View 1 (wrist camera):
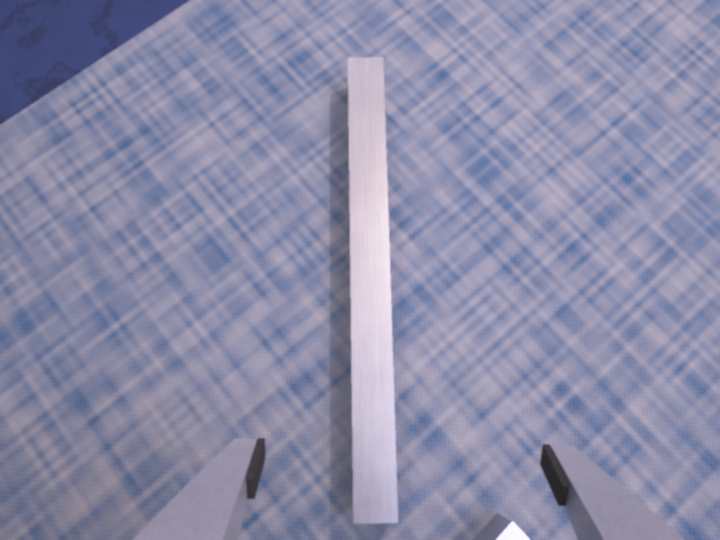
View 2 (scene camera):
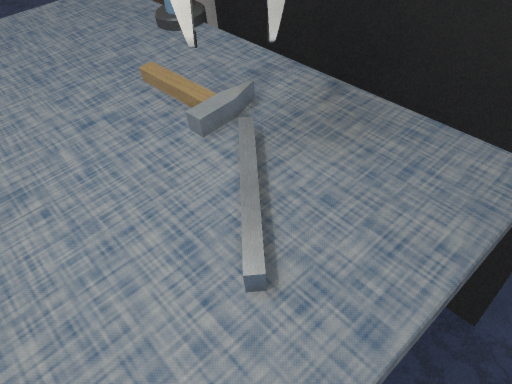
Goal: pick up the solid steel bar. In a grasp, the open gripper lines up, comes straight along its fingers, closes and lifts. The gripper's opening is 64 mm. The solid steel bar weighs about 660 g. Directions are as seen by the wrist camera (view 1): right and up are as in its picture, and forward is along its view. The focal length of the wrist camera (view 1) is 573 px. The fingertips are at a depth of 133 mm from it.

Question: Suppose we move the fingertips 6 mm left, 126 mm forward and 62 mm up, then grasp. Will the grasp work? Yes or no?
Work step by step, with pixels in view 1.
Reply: Open fingertips: [297, 225] and [439, 227]
Their height above the table: 17 mm
Way in: clear.
The fingers overlap it by 10 mm from their tips.
Width at the pads: 16 mm
Once gripped, the pads press on it head-on.
Weight: about 660 g
Center of mass: [369, 270]
The pads can hold that.
Answer: Yes
